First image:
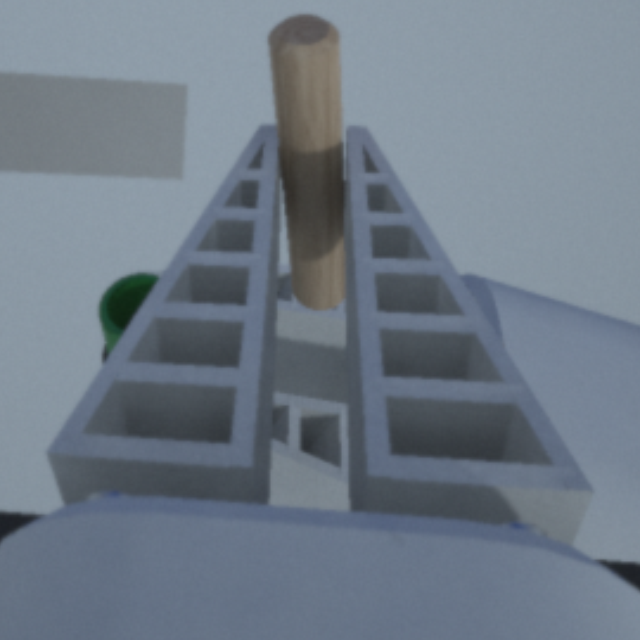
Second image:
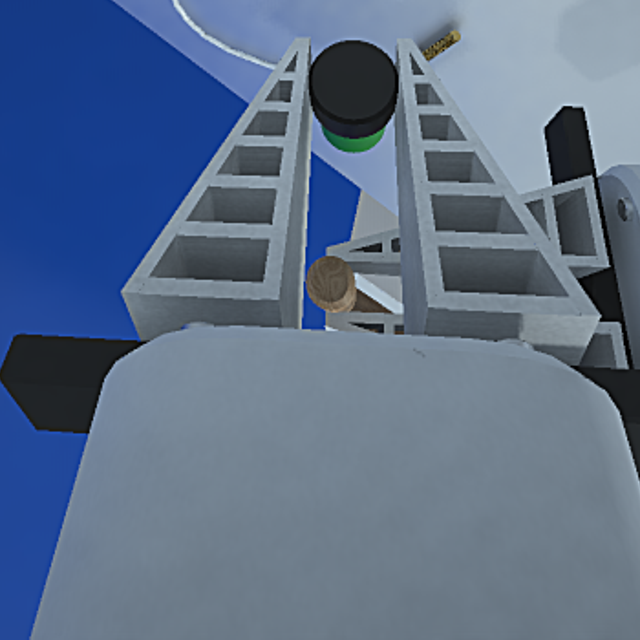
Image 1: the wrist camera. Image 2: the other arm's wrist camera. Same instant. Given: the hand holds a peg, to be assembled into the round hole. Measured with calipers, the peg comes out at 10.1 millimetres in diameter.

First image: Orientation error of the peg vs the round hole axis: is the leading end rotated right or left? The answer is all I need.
right

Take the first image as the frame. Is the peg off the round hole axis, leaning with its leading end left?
no
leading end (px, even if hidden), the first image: x=319, y=291
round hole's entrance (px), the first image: x=137, y=304
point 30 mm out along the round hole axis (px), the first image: x=115, y=192
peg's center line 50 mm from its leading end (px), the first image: x=306, y=84
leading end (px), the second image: x=330, y=282
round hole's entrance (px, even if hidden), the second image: x=353, y=121
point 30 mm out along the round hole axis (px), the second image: x=352, y=158
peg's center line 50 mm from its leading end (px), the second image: x=337, y=293
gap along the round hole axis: 0 mm
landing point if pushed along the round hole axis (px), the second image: x=330, y=281
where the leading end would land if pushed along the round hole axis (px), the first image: x=319, y=292

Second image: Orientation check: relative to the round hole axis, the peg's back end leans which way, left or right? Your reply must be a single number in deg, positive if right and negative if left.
1
